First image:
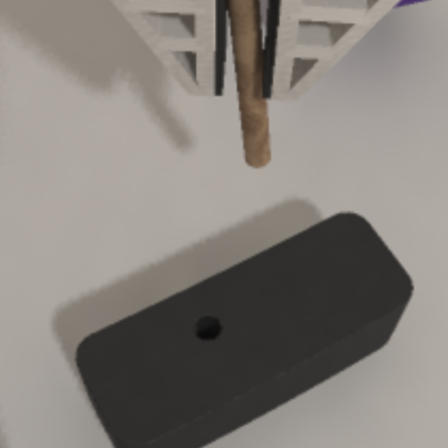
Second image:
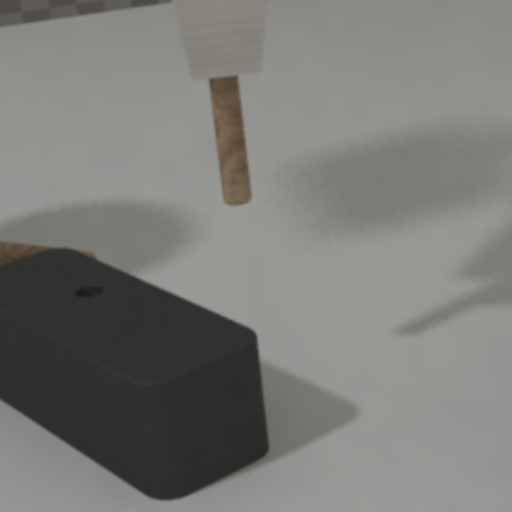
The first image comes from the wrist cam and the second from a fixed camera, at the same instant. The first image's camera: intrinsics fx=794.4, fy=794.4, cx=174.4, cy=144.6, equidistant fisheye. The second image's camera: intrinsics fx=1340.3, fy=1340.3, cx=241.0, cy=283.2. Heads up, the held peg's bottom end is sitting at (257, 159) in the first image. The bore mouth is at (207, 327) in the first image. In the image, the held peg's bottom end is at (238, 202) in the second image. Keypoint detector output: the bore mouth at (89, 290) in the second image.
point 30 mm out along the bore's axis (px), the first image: (209, 262)
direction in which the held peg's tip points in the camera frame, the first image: [0.13, 0.61, 0.78]
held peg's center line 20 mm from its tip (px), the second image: (226, 104)
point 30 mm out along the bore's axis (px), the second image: (67, 156)
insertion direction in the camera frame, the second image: [0.10, 0.91, 0.39]
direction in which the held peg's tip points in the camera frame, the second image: [0.11, 0.95, 0.29]
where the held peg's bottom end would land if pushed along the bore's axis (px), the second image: (247, 286)
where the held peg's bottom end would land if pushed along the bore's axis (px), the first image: (253, 204)
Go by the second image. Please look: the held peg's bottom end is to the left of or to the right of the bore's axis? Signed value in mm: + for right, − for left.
+33.0
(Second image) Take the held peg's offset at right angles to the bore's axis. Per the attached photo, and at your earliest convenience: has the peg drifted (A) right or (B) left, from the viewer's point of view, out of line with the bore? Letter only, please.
A
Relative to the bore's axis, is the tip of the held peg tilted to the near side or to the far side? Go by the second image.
near side
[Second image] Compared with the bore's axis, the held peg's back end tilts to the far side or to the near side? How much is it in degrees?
far side, 6°
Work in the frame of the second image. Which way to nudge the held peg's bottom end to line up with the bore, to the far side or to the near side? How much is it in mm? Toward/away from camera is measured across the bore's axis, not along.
far side, 9.3 mm
